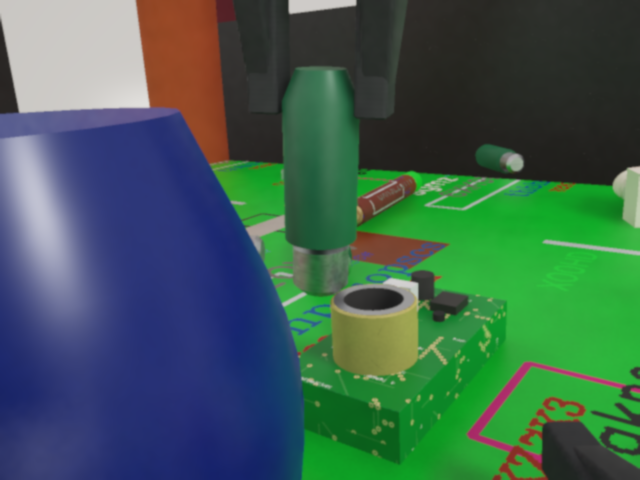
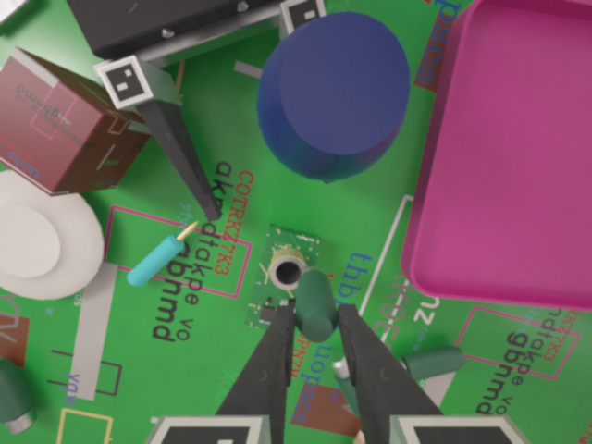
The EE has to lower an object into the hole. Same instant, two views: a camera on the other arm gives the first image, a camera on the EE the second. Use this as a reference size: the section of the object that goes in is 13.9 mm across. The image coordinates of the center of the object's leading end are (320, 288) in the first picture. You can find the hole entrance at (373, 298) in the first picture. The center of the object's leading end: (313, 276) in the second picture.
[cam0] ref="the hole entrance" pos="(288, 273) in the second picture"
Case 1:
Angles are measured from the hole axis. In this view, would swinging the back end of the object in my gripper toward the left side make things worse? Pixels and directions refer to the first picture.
No

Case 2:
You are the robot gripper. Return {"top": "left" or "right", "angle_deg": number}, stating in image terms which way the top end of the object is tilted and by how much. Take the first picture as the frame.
{"top": "right", "angle_deg": 3}

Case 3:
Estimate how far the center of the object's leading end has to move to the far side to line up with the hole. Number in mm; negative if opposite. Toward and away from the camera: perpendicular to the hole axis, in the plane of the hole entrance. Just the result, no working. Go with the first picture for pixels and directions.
-6.3

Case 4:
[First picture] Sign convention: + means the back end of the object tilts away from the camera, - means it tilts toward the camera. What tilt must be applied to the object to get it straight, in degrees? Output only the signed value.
+4

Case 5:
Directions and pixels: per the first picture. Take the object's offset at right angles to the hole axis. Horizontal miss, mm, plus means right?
-13.0 mm

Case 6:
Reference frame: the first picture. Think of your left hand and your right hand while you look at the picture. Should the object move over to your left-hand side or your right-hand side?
It should move over to the right-hand side.

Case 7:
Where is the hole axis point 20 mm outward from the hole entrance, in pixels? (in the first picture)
(371, 219)

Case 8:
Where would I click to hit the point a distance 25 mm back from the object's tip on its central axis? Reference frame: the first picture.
(320, 193)

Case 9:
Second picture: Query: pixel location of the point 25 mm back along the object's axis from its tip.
(314, 295)

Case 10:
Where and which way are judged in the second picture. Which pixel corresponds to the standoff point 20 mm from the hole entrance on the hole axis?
(288, 289)

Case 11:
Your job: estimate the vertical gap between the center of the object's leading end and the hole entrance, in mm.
0.9

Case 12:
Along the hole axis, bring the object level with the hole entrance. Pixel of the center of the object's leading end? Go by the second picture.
(313, 275)

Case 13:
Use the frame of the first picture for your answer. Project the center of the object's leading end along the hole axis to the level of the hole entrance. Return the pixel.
(320, 291)
